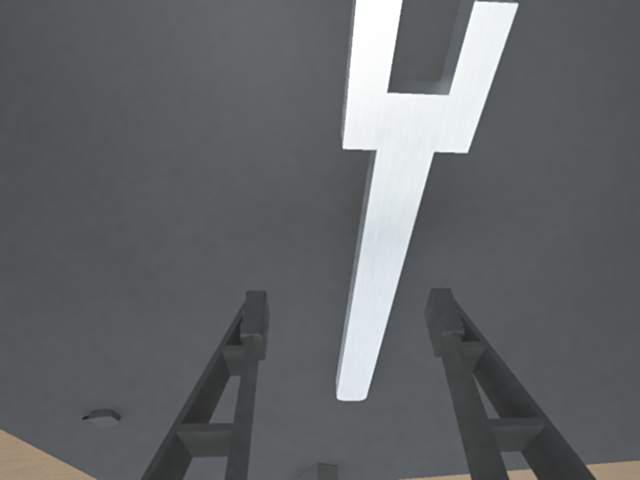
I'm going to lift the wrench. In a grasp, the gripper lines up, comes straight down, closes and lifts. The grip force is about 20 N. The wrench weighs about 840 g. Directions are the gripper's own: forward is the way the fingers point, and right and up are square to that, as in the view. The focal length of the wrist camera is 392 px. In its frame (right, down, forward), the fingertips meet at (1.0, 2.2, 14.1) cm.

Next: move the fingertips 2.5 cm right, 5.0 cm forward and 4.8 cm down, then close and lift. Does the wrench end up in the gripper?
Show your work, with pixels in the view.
Open fingertips: (331, 283) and (437, 281)
Their height above the table: 2.1 cm
Way in: clear.
Between the pads: nothing. They close 0.7 cm short of it.
Answer: No.
